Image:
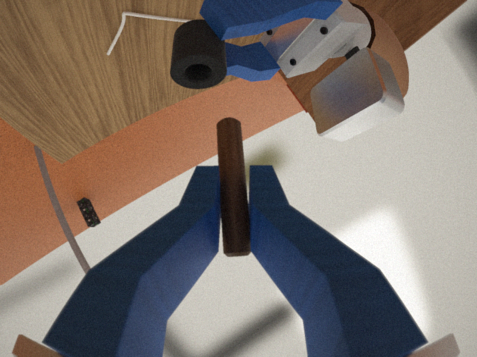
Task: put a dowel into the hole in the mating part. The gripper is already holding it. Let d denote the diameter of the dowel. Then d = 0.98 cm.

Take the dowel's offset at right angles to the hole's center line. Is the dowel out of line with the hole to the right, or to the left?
right

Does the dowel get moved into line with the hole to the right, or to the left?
left

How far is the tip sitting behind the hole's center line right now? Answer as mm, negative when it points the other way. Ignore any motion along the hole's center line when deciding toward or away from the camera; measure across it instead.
4.4

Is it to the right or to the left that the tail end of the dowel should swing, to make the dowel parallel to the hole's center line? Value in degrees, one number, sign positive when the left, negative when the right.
0

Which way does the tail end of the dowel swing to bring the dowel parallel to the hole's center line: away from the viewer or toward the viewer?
Away

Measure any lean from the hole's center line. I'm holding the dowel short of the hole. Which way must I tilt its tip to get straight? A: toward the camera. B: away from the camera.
A

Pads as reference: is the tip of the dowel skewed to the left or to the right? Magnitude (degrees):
Left, 4°
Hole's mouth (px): (198, 73)
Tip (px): (228, 122)
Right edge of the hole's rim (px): (212, 73)
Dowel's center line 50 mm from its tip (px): (237, 252)
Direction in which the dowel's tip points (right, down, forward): [-0.07, -0.96, 0.29]
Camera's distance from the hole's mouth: 10.1 cm
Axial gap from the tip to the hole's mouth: 21.8 mm
